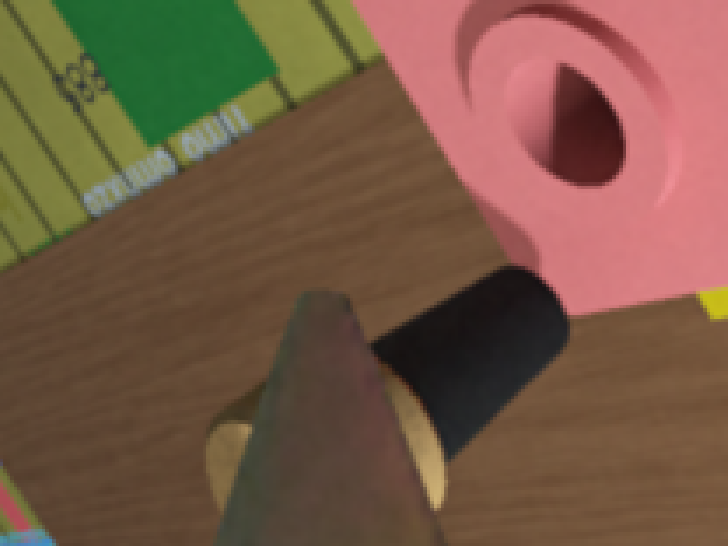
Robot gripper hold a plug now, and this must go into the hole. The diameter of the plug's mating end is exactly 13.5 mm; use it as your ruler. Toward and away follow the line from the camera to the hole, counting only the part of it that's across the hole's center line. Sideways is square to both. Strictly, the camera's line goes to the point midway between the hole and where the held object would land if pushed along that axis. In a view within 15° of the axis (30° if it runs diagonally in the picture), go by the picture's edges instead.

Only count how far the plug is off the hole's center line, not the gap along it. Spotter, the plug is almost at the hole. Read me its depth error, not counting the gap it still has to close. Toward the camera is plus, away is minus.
-21.5 mm

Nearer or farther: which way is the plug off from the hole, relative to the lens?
Farther

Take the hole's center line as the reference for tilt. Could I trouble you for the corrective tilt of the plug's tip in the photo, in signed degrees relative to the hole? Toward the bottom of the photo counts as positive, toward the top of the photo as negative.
-4°

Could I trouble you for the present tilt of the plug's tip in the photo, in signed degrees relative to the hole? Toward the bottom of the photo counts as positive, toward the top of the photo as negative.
+4°

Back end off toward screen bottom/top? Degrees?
Toward screen top, 4°

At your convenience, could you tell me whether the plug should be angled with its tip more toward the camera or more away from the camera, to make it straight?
Toward

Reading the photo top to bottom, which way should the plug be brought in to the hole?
Toward the top

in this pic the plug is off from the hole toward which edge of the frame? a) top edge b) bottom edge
b

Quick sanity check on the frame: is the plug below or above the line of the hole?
Below
